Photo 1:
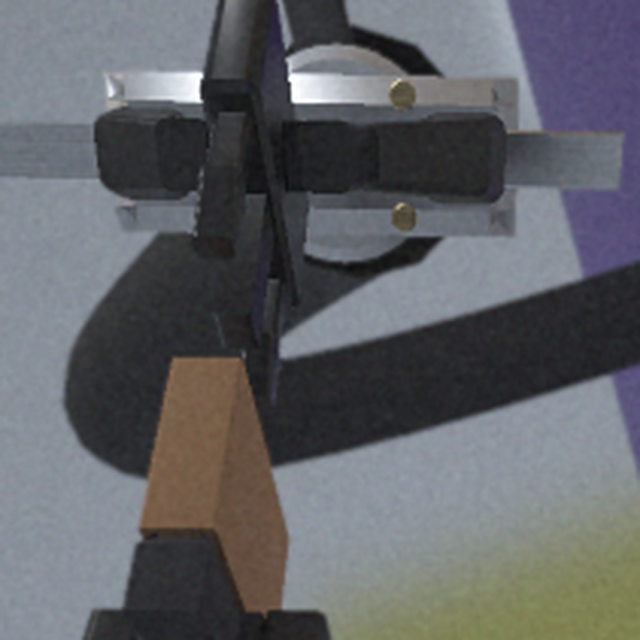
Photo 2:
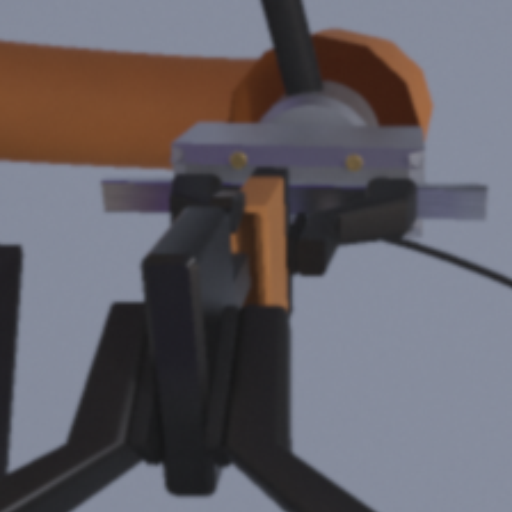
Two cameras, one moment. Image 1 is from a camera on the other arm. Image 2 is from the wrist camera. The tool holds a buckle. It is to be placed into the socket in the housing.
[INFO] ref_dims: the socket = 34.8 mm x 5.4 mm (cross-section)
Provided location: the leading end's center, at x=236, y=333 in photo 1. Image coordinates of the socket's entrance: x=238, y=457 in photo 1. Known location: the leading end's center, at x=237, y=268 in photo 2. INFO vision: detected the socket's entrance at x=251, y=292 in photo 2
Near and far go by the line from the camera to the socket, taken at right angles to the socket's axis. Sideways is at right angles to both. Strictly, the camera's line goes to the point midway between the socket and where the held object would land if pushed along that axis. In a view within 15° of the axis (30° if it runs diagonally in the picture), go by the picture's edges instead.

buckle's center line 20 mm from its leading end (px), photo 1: x=252, y=222
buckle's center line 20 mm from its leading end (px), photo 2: x=216, y=311
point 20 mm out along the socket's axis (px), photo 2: x=232, y=333
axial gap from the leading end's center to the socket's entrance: 11.9 mm
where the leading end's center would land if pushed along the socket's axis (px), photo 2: x=249, y=248
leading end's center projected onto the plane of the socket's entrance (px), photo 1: x=223, y=407
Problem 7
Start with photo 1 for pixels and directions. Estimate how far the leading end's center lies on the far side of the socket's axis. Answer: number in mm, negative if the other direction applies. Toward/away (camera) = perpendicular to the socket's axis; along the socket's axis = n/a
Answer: -9.4
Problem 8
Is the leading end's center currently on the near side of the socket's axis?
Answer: yes
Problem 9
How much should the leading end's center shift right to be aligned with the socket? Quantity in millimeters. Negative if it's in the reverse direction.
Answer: 2.6
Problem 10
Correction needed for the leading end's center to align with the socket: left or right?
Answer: right
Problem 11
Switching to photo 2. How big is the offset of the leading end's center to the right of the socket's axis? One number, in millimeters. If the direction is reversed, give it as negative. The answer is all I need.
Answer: -4.5
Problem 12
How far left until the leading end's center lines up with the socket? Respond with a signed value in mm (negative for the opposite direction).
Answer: -4.5
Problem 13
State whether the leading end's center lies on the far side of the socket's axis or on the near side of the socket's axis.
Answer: near side
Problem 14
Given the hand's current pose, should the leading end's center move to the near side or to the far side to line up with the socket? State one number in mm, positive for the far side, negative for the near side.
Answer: 8.7
